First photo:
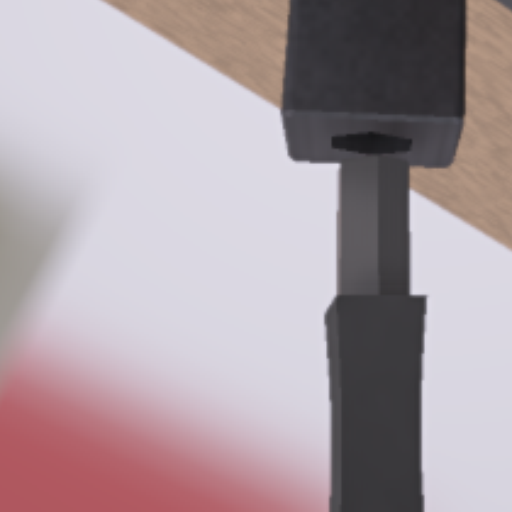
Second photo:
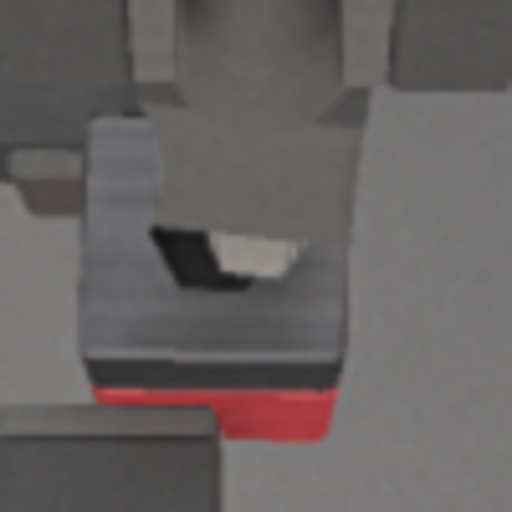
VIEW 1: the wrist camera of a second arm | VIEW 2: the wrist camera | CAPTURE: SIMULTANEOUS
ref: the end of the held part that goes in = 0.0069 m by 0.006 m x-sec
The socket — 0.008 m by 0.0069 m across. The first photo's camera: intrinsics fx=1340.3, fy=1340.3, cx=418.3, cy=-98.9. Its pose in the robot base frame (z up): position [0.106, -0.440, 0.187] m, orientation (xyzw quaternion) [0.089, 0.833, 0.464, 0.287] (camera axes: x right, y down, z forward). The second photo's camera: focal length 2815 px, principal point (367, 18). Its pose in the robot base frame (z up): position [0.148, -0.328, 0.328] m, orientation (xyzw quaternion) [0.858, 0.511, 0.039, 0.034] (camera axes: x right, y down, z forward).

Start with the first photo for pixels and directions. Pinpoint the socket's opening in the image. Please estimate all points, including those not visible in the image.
(371, 143)
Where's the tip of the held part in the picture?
(372, 164)
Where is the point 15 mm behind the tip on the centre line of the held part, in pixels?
(373, 341)
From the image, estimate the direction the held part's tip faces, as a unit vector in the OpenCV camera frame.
[-0.02, -0.91, 0.42]
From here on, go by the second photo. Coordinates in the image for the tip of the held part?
(257, 227)
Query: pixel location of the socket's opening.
(214, 234)
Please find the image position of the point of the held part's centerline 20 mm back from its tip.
(259, 132)
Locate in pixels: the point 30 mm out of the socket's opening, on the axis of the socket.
(209, 114)
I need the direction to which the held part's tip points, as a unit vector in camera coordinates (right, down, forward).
[-0.04, 0.33, 0.94]
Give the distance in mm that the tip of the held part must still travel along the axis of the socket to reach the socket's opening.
1 mm
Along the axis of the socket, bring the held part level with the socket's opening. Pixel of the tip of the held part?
(257, 231)
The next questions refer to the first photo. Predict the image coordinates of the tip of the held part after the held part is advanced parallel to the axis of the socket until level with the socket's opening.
(373, 151)
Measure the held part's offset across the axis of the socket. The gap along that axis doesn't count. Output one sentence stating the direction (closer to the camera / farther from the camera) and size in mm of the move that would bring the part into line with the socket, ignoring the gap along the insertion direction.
Move it 3 mm closer to the camera.
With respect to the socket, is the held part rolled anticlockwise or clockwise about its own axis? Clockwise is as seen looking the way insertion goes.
clockwise
